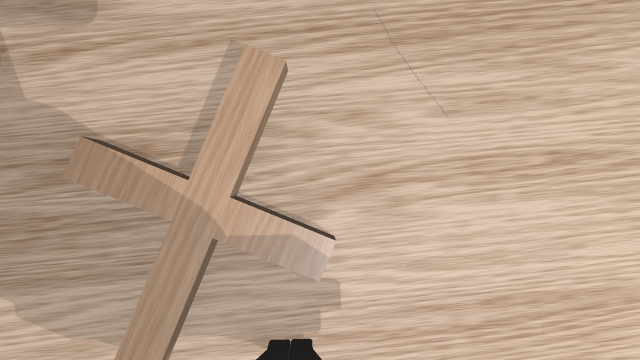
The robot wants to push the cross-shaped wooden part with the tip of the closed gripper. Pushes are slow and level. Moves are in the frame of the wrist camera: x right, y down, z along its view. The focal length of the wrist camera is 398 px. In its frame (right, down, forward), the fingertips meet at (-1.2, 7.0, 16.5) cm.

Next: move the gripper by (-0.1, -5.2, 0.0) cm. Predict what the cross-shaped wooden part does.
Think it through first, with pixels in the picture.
The push goes from (290, 349) to (288, 223).
In the picture, it goes mostly up.
The center of mass is at (205, 207).
The push's line passes right of the center of mass.
Pushing up, right of the center of mass, turns it counterclockwise.
Answer: It slides, and turns counterclockwise by about 20° (seen from above).
